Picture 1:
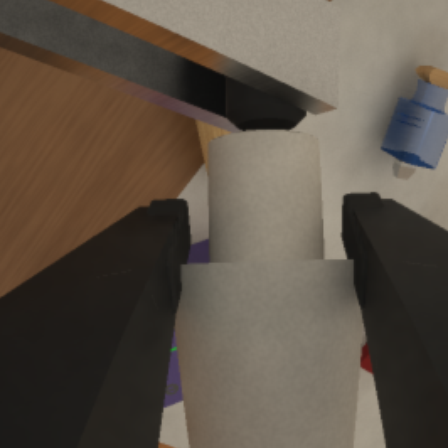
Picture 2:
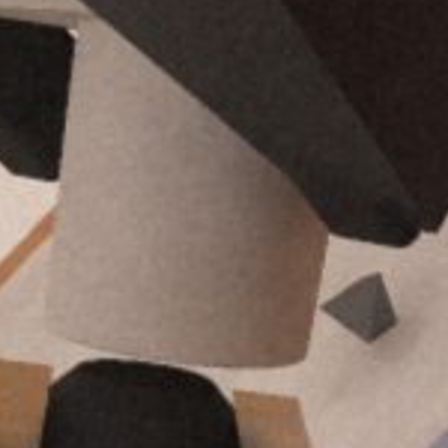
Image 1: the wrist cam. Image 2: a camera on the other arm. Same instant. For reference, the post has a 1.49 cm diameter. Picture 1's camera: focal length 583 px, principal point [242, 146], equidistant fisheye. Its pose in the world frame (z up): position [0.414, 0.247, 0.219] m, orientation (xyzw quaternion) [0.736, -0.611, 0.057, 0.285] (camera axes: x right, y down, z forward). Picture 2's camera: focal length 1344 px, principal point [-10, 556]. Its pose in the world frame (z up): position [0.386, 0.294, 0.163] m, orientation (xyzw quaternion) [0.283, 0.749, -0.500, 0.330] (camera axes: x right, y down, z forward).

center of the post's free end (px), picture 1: [266, 126]
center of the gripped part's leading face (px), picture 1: [263, 143]
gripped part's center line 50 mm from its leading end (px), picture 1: [271, 416]
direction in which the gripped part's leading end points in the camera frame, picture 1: [-0.02, -0.97, 0.23]
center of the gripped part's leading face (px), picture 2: [173, 340]
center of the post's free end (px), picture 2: [145, 374]
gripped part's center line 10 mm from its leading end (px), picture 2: [193, 209]
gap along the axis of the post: 2.8 mm
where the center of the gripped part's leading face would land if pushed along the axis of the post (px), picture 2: [167, 375]
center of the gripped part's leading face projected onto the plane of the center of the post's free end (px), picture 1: [262, 128]
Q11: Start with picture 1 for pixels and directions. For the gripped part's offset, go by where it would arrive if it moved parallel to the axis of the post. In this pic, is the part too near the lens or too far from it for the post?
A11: Too far
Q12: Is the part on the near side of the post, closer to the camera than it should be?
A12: No
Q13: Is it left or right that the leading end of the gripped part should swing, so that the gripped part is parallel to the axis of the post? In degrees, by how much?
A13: 0°
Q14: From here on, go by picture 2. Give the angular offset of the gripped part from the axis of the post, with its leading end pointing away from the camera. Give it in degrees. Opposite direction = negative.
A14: 0
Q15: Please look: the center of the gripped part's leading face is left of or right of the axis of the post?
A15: right
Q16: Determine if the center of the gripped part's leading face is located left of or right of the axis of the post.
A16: right
